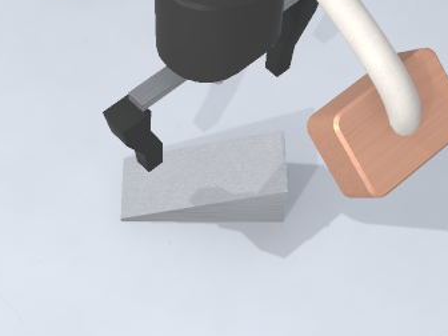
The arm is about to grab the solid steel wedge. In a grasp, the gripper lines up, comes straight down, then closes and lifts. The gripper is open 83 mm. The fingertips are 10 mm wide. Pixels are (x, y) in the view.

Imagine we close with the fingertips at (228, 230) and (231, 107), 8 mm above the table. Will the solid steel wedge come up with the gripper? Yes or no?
Yes
